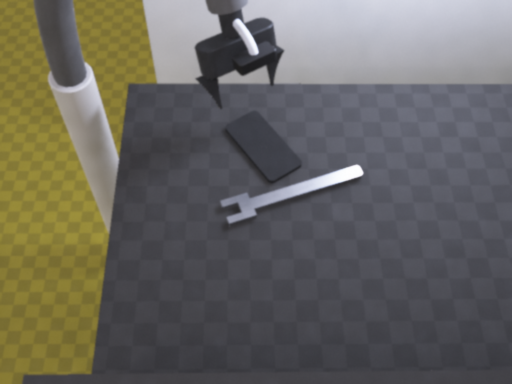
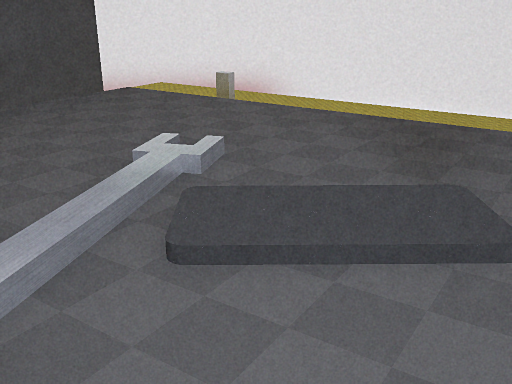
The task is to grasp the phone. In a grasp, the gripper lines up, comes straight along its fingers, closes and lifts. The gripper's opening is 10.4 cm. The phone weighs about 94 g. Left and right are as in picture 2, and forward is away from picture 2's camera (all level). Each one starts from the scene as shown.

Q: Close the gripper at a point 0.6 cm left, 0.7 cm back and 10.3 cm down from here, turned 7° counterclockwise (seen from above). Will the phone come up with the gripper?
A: No.

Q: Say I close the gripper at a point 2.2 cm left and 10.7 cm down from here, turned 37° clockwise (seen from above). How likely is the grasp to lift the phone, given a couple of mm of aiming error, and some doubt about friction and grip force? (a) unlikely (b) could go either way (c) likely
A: a

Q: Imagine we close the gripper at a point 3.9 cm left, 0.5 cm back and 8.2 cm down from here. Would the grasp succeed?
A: No

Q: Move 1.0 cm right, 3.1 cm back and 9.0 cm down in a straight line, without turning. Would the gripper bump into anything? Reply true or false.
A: false

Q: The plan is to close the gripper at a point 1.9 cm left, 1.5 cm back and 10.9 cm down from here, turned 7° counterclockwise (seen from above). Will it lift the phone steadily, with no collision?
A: Yes.

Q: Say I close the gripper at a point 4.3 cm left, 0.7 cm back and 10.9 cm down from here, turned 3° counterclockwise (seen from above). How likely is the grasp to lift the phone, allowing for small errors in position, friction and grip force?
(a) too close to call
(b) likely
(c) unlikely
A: b

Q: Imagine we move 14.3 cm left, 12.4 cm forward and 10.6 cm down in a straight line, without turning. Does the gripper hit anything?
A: Yes.

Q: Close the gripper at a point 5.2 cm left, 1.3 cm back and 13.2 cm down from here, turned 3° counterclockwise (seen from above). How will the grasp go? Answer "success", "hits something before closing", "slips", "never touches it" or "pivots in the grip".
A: hits something before closing

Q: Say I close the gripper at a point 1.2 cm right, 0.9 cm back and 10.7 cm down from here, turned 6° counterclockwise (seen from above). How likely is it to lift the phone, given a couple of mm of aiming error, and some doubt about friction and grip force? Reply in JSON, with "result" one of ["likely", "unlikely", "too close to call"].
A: {"result": "likely"}
